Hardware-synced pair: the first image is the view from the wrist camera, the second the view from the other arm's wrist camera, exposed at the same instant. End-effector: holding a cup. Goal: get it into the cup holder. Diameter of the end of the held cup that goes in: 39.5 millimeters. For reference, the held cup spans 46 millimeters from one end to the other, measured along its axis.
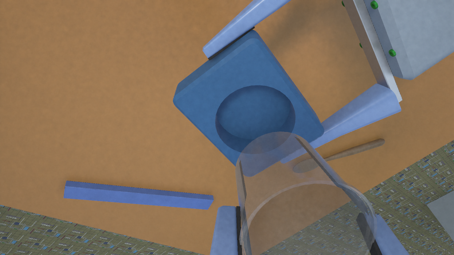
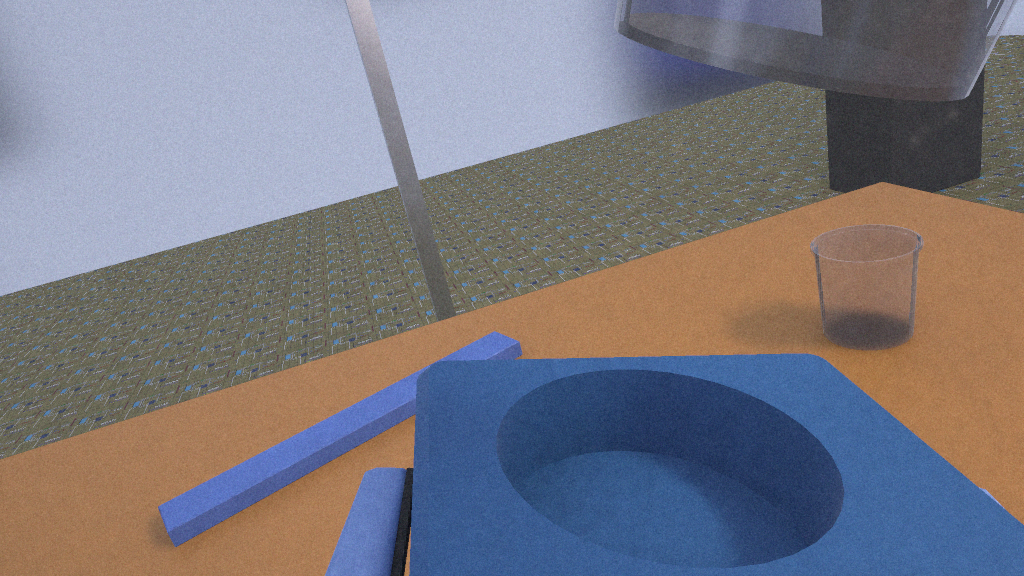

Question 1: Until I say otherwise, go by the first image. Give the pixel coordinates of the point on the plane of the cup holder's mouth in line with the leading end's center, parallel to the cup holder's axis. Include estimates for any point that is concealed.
(262, 109)
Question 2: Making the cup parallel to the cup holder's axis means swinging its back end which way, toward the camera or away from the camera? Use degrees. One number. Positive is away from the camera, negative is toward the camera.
8
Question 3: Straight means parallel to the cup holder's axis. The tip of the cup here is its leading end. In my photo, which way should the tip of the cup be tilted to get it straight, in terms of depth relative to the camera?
Toward the camera
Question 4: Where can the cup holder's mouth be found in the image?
(255, 122)
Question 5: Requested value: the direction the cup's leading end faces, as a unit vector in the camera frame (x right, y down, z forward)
[-0.09, -0.38, 0.92]
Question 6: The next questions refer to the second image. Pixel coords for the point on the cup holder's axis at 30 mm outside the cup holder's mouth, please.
(685, 266)
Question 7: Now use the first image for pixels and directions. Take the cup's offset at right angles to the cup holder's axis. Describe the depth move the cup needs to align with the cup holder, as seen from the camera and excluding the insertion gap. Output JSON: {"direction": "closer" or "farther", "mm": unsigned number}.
{"direction": "farther", "mm": 8.0}
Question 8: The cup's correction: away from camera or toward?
Away from the camera.
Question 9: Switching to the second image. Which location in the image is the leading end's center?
(780, 53)
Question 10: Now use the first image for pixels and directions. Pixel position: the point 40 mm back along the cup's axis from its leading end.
(303, 227)
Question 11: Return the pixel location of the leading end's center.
(276, 169)
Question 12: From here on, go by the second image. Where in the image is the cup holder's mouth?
(662, 446)
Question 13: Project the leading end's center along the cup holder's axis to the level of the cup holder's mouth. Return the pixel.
(712, 479)
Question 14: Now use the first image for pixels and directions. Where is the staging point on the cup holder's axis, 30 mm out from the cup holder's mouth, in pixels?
(260, 149)
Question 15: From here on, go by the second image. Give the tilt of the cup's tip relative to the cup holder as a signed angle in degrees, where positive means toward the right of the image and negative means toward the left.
-8°
